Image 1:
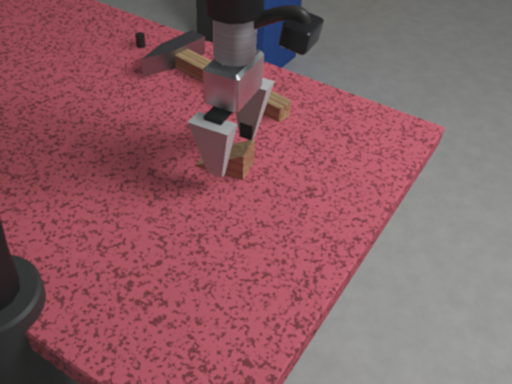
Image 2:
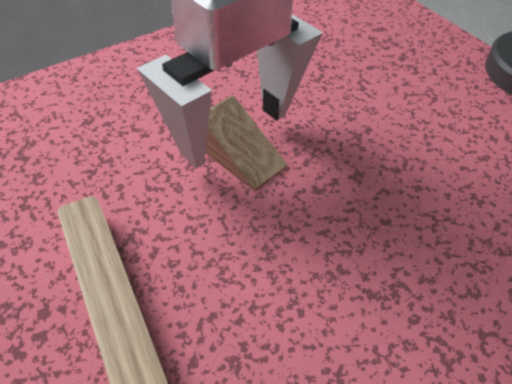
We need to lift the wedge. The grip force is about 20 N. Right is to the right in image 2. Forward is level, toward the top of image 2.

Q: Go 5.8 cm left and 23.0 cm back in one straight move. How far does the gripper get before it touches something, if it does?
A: About 1.9 cm
